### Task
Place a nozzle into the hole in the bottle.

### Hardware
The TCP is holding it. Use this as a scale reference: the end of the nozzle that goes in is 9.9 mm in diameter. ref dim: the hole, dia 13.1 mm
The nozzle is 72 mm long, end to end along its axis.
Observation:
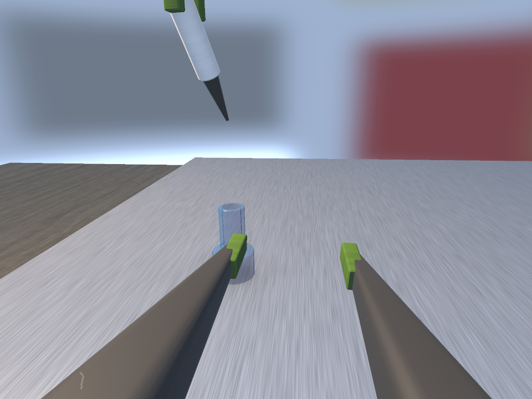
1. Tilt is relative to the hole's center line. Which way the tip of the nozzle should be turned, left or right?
It should be turned to the left.

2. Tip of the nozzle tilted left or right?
Right

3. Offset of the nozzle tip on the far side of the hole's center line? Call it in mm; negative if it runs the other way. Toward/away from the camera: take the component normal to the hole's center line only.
-0.8

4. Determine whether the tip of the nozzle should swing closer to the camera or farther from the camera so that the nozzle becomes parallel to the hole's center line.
Closer

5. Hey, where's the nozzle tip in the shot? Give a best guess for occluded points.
(227, 120)

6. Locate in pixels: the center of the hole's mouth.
(231, 206)

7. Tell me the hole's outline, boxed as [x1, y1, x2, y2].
[221, 203, 240, 209]

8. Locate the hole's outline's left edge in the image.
(221, 206)

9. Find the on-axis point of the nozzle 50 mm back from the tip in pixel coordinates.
(195, 40)

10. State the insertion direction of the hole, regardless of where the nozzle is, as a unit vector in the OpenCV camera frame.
[0.01, 0.95, 0.31]

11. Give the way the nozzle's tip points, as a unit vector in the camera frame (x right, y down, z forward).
[0.27, 0.69, 0.67]

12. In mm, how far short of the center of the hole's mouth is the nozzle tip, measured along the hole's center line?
58.4 mm

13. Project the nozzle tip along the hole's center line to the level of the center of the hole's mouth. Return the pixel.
(231, 206)

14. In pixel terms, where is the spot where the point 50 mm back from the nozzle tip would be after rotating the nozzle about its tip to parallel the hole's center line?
(223, 32)
